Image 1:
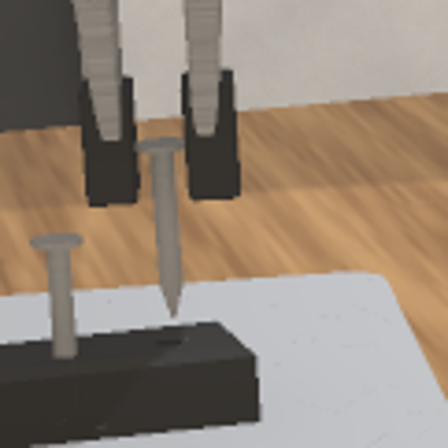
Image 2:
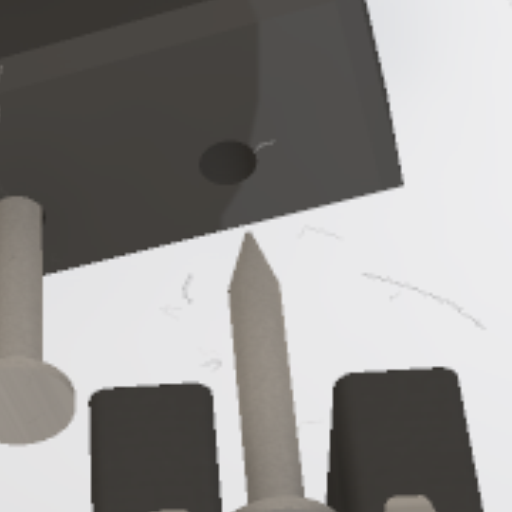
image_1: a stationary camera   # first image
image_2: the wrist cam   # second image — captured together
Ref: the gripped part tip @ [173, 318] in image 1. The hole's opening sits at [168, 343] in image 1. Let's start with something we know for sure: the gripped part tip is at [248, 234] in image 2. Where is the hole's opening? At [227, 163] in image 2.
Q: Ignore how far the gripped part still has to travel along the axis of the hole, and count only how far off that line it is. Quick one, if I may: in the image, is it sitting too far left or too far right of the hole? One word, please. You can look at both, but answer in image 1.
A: right
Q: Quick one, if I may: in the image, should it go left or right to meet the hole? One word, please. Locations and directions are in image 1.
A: left
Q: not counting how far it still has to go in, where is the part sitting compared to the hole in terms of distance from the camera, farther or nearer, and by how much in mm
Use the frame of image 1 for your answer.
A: nearer, 3 mm
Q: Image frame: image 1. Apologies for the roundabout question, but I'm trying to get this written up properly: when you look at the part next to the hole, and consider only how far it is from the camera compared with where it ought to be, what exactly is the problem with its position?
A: It's too close to the camera
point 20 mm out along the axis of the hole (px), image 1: [160, 227]
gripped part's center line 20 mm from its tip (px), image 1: [165, 201]
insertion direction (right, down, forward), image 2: [-0.03, -0.83, 0.56]
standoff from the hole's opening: 5 mm
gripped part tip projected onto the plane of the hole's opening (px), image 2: [243, 191]
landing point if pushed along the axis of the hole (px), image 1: [176, 346]
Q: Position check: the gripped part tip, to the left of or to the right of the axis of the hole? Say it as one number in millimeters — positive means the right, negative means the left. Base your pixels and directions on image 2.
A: +1
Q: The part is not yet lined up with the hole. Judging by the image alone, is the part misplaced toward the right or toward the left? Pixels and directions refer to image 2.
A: Toward the right
